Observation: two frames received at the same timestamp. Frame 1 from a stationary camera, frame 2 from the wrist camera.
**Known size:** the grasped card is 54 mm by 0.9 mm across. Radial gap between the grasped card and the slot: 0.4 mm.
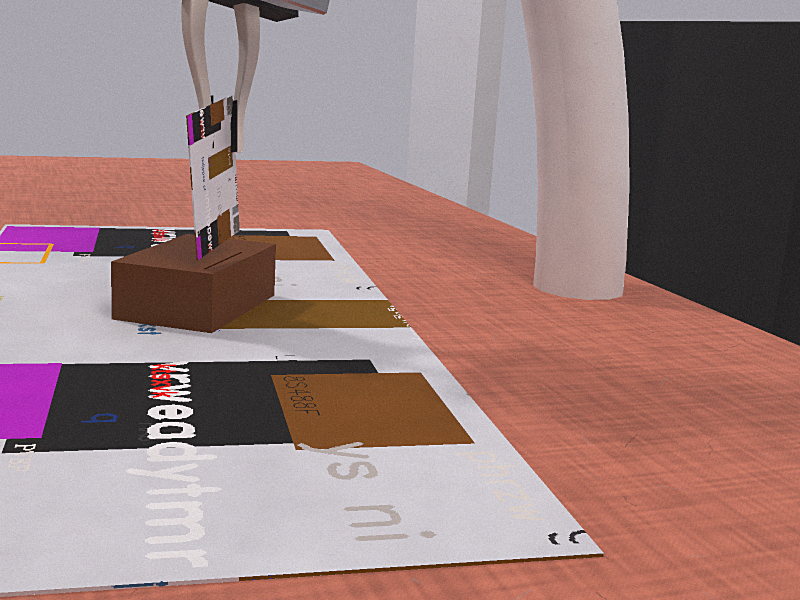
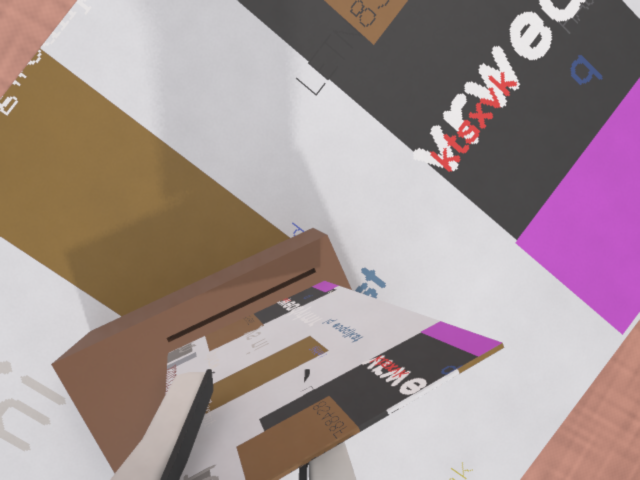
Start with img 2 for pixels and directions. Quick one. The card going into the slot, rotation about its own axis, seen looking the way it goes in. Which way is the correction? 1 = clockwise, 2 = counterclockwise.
2
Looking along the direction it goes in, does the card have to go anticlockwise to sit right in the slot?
Yes
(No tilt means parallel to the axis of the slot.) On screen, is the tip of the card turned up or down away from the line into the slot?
down
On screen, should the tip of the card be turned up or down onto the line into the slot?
up
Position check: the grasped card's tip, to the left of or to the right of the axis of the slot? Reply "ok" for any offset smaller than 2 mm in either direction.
Right
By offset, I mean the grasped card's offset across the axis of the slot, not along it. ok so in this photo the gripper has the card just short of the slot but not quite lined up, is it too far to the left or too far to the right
too far to the right
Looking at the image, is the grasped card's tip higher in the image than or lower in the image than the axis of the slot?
Lower
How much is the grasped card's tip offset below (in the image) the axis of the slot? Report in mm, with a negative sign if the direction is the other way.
1.6
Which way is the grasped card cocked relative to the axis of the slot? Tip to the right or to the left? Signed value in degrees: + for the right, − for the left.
-9.2
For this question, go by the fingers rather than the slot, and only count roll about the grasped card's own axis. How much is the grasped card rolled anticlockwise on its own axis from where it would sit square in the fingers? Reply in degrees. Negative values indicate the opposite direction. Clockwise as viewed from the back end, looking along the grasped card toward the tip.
21.9
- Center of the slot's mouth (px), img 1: (223, 260)
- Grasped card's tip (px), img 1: (218, 245)
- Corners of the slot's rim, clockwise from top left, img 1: (203, 268), (240, 252), (242, 252), (206, 269)
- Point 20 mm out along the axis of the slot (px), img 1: (224, 228)
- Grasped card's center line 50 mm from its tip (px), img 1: (214, 165)
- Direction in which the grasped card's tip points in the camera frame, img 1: [-0.02, 0.91, 0.41]
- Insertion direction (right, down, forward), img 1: [-0.06, 0.97, 0.25]
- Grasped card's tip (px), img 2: (250, 316)
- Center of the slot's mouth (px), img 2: (242, 304)
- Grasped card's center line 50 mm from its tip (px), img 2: (288, 359)
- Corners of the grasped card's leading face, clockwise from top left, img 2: (172, 350), (320, 282), (321, 284), (173, 353)
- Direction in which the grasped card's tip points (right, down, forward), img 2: [-0.31, -0.02, 0.95]
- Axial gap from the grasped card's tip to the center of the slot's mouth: 9.6 mm
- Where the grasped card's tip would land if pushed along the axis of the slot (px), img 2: (250, 308)
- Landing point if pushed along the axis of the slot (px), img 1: (218, 260)
